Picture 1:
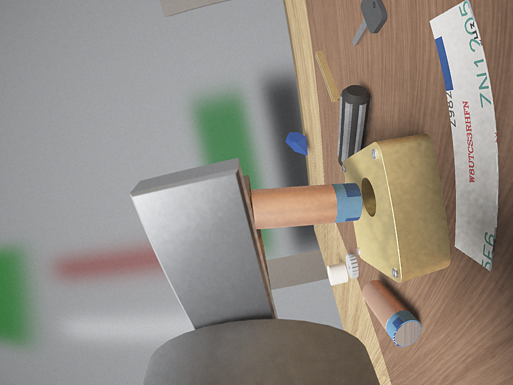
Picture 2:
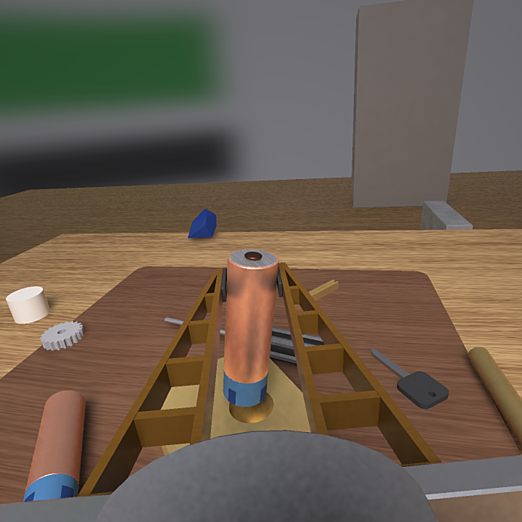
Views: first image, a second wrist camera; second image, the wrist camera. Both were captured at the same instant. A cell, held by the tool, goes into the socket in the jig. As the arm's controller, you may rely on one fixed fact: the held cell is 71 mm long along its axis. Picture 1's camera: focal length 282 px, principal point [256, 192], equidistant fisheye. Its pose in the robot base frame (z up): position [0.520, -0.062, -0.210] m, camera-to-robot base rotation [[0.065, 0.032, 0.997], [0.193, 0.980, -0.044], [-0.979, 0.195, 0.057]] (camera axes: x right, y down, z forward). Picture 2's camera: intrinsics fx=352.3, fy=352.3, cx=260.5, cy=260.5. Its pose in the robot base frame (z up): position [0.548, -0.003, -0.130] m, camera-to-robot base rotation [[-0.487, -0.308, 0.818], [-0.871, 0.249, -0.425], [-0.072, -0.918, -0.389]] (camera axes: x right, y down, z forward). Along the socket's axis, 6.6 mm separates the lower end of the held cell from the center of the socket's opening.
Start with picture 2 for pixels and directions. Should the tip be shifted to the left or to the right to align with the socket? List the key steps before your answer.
Tip at [244, 390], socket at [251, 404]
Gap along the axis ≈ 6.6 mm
Pushed straight in, it lands at [245, 401]
Its miss has a component of 4.8 px to the left
Scale that way ≈ 2.05 px/mm
Offset = 4.8 / 2.05 = 2.3 mm
Answer: right

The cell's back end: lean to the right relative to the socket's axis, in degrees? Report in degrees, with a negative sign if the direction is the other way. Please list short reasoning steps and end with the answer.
Tip at [244, 390]
50 mm back along its center line: [250, 300]
If it were straight, that would be at [234, 300]
The difference has a component of 16.2 px to the right
At about 2.33 px/mm, that's 16.2 / 2.33 = 7.0 mm
Its back end leans asin(7.0 / 50) = 8° that way, so its tip points to the left
Answer: 8

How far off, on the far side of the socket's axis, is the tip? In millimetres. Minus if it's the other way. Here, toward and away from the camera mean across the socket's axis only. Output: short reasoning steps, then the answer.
Picture 2: tip at [244, 390], socket at [251, 404]
Picture 1: tip at [355, 201], socket at [368, 197]
Let g be the gap along the axis, d the offset away from picture 2's camera, and s the offset to the right in picture 2
s ≈ -2.4 mm
In picture 2 it looks 6.7 mm out along the axis: 0.71 g + 0.71 d + 0.01 s = 6.7
In picture 1 it looks 7.4 mm out along the axis: 0.95 g + 0.29 d - 0.14 s = 7.4
Solving: g = 6.5 mm, d = 2.9 mm
Answer: 2.9
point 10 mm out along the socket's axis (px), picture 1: [351, 200]
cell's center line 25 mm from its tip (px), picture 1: [312, 205]
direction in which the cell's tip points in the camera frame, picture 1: [1.00, -0.07, 0.00]
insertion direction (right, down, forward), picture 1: [0.98, -0.20, -0.06]
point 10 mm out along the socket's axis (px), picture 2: [249, 388]
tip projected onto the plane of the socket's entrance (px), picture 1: [366, 199]

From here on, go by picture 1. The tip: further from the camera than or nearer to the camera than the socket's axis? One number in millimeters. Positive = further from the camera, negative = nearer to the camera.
3.7

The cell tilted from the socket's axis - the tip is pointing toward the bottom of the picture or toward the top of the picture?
down

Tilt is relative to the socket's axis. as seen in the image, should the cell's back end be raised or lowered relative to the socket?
it should be lowered.
